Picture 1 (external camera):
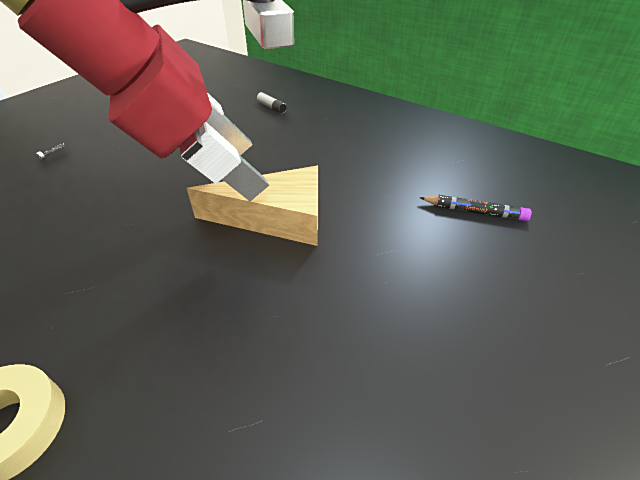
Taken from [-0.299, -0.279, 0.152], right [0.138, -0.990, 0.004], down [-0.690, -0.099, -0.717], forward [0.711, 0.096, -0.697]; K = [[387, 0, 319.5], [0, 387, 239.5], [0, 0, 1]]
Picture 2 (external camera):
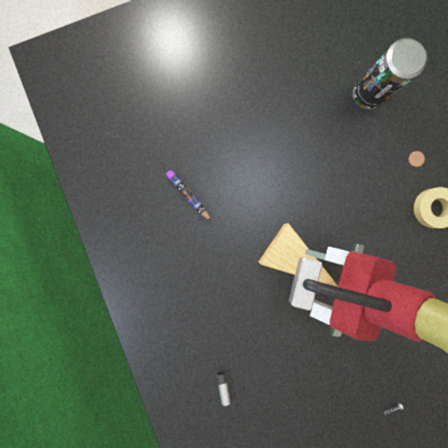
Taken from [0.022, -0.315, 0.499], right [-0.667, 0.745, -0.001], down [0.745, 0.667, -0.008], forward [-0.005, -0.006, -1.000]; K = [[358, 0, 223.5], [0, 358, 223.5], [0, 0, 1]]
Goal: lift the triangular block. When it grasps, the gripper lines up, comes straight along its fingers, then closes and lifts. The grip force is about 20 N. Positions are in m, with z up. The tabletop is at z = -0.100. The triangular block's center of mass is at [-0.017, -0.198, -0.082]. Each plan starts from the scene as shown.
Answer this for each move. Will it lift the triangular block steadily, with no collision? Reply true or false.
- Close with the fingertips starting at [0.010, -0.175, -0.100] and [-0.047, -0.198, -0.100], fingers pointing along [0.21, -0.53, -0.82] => false
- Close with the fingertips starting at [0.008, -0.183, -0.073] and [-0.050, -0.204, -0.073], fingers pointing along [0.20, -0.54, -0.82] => true
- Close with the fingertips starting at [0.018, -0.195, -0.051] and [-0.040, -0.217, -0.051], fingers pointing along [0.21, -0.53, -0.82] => false
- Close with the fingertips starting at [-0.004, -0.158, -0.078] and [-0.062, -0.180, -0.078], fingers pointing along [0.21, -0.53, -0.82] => true
